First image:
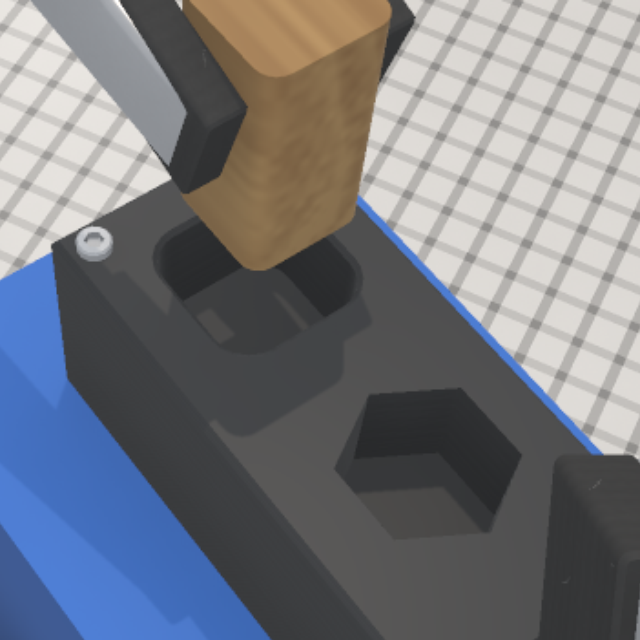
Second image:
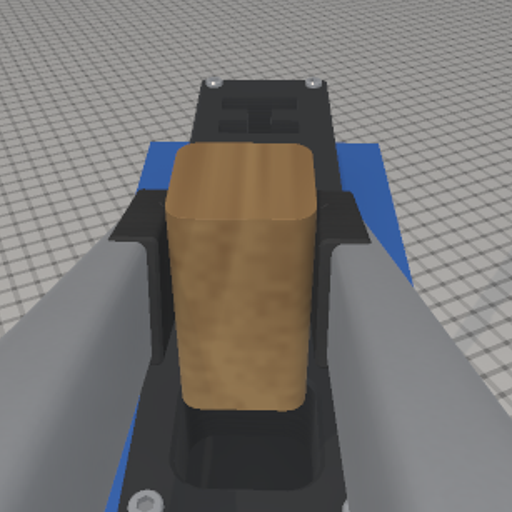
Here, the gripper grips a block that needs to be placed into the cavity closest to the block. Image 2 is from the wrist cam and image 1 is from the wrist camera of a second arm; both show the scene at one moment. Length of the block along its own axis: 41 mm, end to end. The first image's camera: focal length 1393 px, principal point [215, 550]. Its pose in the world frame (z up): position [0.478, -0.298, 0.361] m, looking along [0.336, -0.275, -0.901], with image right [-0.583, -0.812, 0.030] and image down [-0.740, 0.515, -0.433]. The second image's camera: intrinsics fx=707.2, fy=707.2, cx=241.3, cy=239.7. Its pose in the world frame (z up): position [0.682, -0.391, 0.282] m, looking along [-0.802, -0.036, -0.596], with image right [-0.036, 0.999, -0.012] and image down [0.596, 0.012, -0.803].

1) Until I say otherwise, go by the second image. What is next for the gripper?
It's lined up and straight, so slide it straight in.
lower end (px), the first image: [267, 200]
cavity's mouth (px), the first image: [257, 267]
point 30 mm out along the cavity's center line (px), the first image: [269, 146]
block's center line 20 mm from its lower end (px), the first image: [276, 110]
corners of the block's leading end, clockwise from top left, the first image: [171, 185], [281, 126], [364, 214], [252, 278]
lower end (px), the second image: [245, 363]
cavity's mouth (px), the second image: [248, 425]
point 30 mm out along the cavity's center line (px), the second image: [247, 315]
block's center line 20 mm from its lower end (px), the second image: [243, 282]
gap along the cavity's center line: 1.76 cm
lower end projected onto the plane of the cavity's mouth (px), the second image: [245, 424]
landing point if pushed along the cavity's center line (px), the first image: [261, 267]
